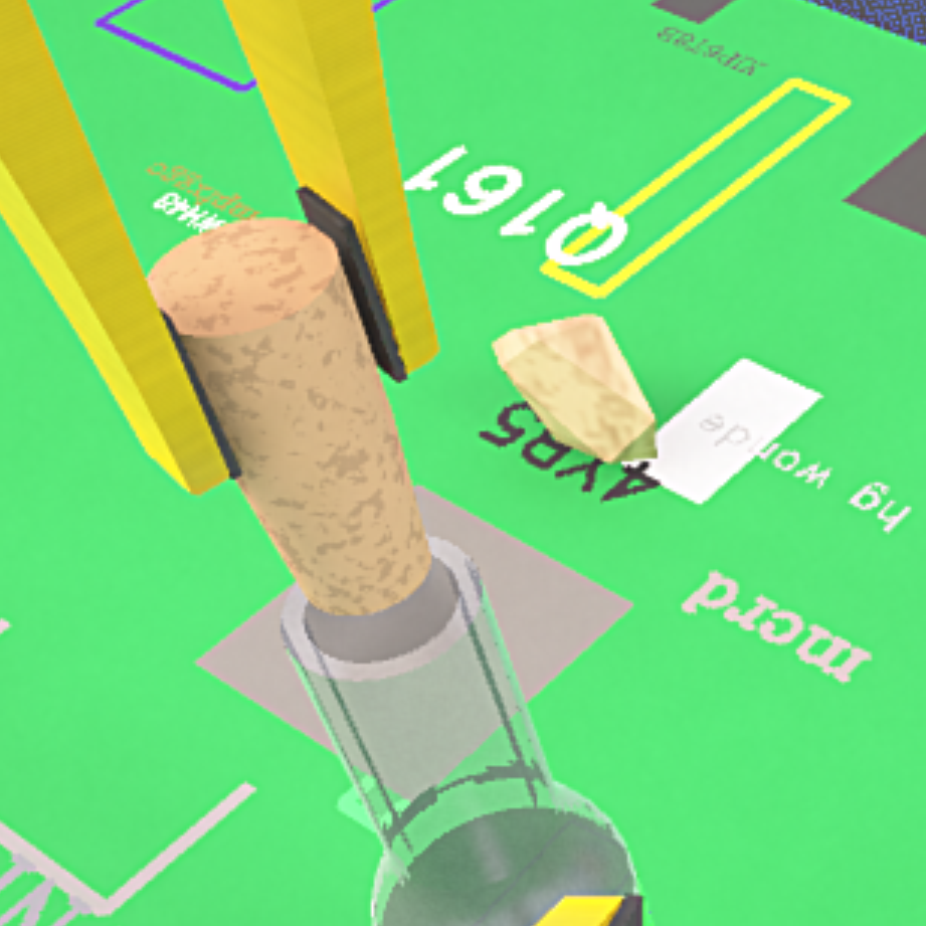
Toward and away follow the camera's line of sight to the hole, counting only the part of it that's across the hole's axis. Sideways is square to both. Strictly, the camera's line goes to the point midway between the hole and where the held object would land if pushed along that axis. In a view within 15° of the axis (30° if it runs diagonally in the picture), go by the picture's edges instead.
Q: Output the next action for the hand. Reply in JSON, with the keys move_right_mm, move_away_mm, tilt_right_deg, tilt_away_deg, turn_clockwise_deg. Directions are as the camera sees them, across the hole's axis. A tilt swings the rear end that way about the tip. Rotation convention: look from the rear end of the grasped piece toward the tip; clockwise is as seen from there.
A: {"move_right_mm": 0.0, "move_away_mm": 1.0, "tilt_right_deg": 0, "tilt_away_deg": -2, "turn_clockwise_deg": 0}

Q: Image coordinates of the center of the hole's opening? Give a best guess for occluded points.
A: (381, 604)

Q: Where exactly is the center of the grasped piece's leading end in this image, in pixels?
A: (366, 569)

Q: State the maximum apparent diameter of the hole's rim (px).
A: 160

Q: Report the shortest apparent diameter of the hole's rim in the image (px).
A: 107

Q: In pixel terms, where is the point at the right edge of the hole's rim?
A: (456, 577)

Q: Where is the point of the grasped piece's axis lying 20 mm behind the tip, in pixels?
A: (305, 425)

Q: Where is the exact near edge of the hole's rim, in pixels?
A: (403, 655)

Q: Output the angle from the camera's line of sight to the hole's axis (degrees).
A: 46

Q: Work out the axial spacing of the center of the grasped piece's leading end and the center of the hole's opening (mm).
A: 7

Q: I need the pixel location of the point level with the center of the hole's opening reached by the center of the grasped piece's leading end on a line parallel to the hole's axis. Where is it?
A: (384, 610)

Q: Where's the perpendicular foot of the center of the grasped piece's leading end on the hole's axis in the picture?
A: (364, 563)

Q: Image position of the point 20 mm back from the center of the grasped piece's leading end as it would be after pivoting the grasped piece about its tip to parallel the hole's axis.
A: (307, 428)
